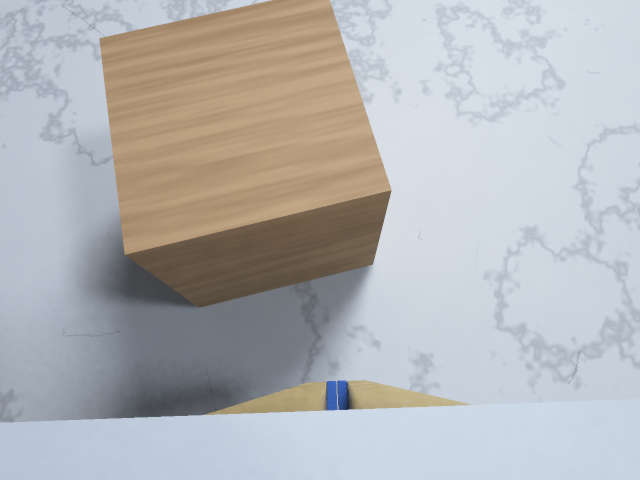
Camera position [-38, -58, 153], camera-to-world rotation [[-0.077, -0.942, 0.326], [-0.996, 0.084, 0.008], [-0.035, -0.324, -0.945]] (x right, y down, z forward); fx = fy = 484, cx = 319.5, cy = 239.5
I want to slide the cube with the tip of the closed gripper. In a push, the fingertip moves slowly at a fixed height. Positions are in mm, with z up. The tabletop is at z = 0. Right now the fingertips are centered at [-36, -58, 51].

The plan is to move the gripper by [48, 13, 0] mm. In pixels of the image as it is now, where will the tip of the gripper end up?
[261, 184]

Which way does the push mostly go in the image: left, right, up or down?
up

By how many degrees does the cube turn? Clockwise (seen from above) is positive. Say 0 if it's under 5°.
0
